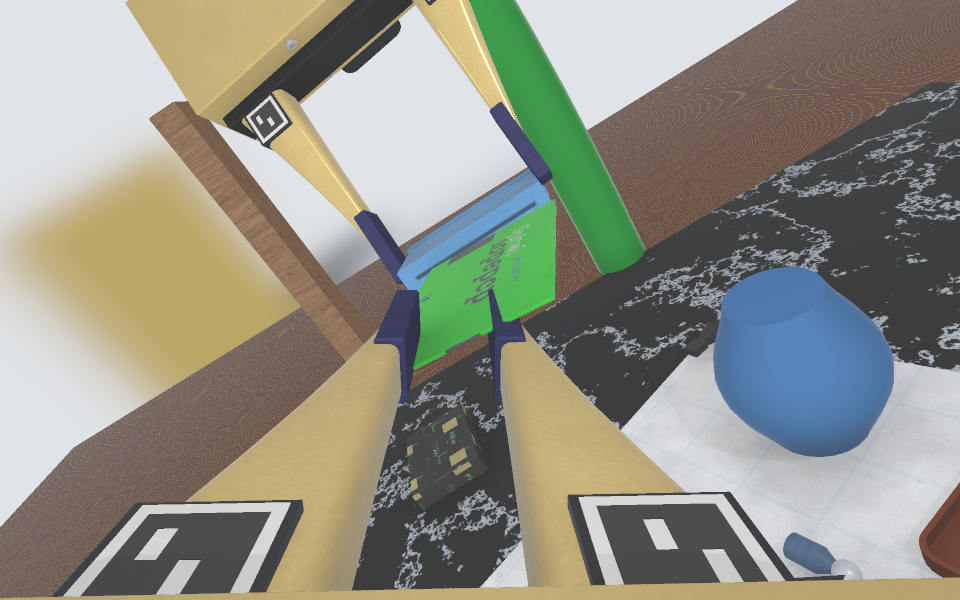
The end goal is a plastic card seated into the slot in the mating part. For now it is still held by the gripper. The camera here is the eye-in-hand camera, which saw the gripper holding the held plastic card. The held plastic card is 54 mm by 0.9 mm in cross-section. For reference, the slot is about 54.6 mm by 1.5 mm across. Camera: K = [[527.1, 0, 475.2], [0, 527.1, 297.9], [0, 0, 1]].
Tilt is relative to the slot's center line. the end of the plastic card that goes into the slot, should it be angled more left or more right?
left
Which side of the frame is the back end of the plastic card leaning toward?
Left
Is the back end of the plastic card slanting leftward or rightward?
It slants leftward.
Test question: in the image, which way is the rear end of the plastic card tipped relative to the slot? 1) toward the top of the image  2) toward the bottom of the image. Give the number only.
2
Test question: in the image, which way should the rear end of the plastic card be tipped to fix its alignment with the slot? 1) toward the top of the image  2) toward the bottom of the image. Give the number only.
1
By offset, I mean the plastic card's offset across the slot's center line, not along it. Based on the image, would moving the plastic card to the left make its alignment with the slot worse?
No
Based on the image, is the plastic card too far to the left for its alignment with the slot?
No
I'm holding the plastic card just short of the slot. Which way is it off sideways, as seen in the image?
Right.
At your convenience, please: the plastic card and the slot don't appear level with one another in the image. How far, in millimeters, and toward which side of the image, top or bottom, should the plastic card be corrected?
Toward the bottom, 3.9 mm
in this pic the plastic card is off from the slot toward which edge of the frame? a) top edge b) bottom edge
a
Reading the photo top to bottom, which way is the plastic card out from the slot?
Toward the top
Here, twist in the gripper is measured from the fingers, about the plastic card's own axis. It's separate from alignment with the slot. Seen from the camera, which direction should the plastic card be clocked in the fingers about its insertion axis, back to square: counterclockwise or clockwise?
clockwise
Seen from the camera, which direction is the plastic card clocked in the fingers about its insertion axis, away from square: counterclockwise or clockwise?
counterclockwise
